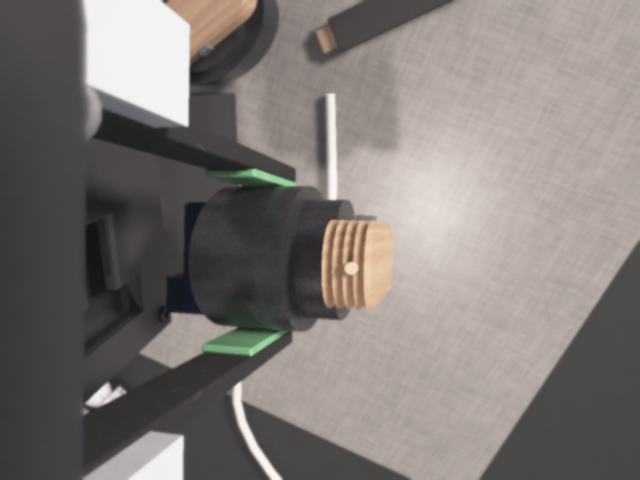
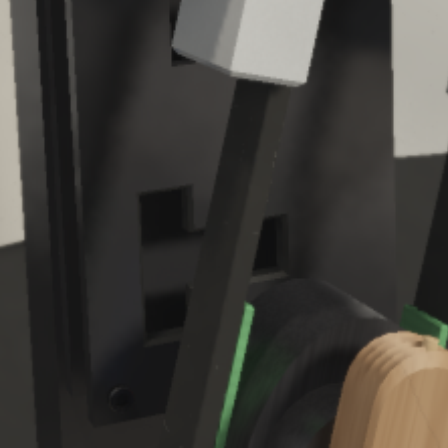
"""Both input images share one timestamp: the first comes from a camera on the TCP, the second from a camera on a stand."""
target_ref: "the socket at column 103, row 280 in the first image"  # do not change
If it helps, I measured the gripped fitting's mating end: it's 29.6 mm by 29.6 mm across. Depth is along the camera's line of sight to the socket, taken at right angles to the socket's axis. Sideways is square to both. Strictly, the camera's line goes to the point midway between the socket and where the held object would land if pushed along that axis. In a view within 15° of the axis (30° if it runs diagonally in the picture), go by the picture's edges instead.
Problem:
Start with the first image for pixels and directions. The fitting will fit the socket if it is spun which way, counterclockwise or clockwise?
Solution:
counterclockwise

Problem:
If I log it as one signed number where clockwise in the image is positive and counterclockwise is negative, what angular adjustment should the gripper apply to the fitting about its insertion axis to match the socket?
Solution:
-16°

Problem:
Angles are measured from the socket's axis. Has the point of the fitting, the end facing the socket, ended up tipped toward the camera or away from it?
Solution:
Away from it

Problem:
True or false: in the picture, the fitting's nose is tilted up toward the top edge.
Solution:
False

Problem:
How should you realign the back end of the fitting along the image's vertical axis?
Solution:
Tilt it down

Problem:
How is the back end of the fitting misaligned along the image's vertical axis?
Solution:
Tilted up

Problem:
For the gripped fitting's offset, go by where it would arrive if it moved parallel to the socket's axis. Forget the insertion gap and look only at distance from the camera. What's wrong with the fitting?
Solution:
Too far from the camera.

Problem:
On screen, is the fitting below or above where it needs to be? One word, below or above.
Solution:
above

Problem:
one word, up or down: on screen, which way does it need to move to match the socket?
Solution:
down

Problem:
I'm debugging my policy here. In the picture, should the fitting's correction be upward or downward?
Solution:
Downward
